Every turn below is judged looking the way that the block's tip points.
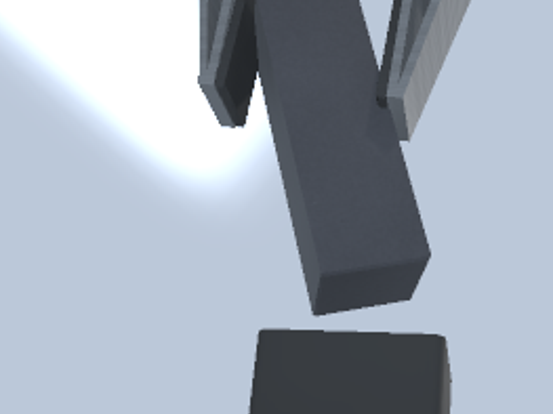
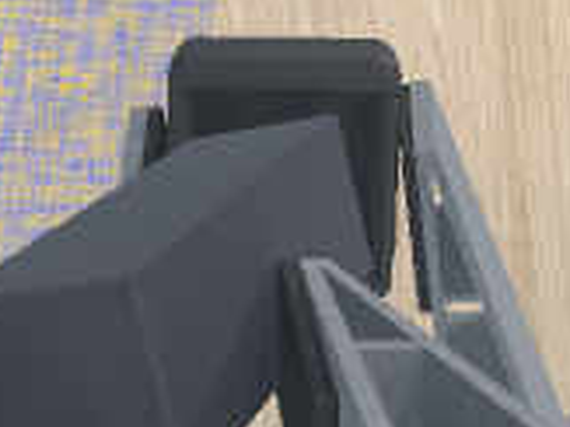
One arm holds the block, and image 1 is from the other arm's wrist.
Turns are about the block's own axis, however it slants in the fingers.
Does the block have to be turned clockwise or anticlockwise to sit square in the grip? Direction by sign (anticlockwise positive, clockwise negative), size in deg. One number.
-15
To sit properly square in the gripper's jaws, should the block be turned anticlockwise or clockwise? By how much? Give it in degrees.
15 degrees clockwise
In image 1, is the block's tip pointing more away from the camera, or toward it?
Toward
